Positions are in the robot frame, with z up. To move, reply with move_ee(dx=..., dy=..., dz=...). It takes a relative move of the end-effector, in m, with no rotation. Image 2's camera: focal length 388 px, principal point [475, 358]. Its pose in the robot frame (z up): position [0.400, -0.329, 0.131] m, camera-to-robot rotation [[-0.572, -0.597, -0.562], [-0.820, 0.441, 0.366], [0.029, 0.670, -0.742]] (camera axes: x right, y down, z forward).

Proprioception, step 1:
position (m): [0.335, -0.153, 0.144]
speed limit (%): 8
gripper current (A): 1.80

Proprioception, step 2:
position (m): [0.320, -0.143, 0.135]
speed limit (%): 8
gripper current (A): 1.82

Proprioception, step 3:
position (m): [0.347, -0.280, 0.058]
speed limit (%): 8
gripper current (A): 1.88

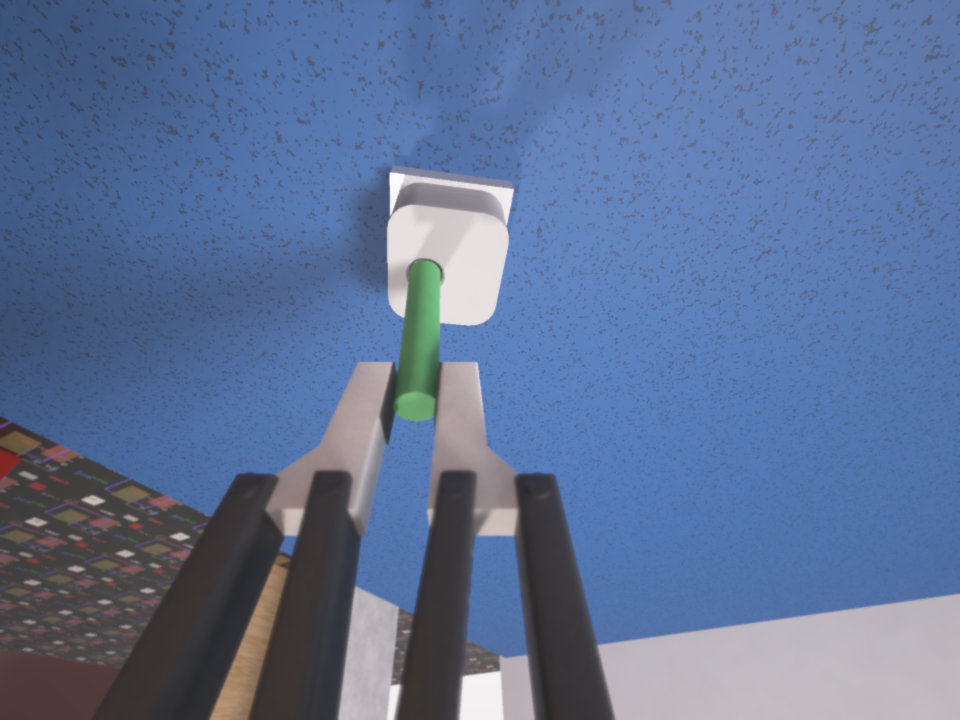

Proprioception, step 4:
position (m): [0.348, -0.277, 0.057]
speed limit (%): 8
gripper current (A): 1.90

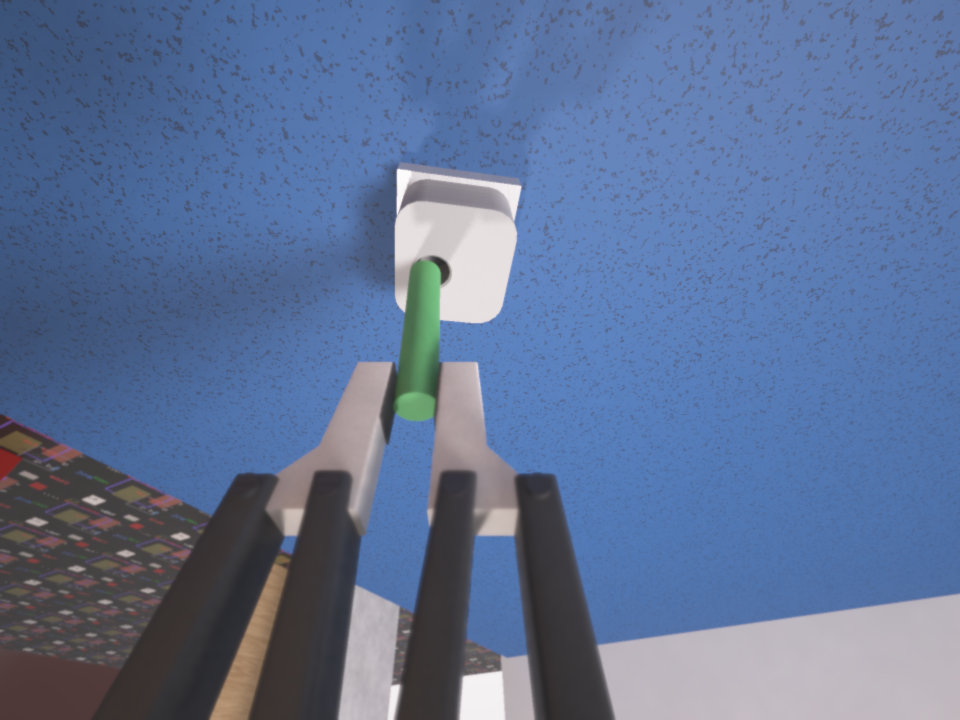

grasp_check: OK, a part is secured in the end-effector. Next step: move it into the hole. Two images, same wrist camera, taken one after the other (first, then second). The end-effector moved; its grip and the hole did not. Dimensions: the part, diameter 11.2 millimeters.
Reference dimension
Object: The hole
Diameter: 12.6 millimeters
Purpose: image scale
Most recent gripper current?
1.90 A
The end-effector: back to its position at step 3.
move_ee(dx=-0.001, dy=-0.003, dz=0.001)
